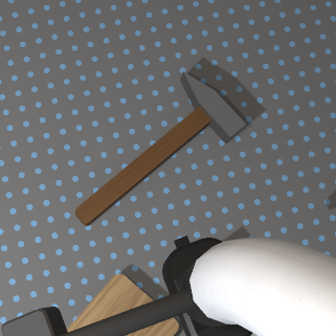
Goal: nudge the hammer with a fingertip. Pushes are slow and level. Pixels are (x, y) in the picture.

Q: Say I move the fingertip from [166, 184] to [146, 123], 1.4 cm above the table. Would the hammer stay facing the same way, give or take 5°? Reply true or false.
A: false
